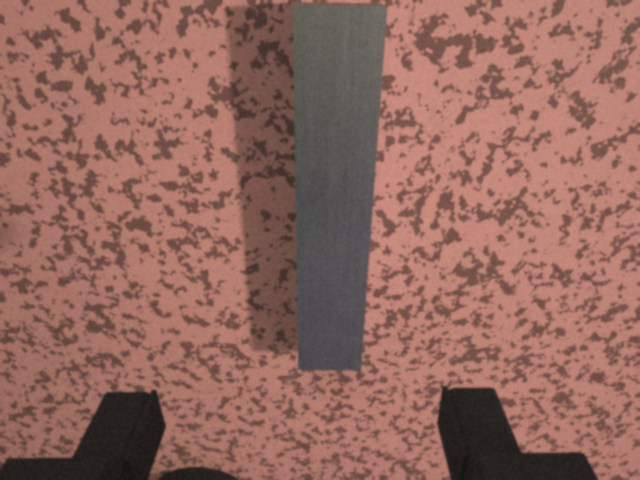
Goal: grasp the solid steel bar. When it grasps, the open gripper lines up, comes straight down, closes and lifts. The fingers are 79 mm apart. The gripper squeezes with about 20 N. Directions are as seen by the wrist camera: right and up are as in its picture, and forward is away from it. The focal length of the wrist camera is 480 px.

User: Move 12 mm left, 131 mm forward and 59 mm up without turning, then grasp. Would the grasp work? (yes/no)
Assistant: no

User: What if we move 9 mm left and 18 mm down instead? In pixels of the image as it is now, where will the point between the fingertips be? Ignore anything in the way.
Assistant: (268, 471)

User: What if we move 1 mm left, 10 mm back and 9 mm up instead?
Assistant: (294, 386)

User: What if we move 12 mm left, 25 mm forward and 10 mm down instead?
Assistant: (266, 412)

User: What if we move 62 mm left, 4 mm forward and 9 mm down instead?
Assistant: (89, 432)
